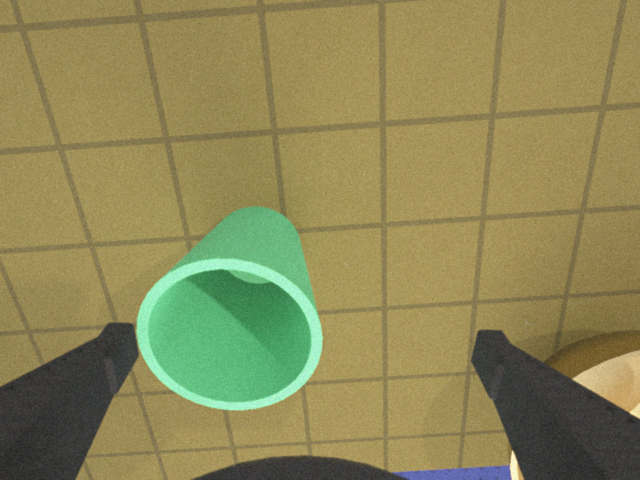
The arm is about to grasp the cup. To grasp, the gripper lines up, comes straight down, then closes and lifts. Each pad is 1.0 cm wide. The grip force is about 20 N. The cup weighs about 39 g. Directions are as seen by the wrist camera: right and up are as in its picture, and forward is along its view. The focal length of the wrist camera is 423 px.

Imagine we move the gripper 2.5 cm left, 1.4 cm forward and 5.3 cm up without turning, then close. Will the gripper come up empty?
Yes.

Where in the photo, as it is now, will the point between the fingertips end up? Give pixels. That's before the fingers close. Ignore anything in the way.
(236, 181)

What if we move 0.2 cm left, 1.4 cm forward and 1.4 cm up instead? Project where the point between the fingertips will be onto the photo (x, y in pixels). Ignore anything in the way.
(302, 294)

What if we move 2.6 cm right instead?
(389, 342)

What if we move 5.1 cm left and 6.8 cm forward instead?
(205, 308)

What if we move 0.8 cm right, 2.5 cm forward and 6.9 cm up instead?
(330, 143)

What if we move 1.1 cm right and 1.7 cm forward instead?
(338, 331)

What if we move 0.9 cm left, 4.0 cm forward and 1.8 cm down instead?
(288, 362)
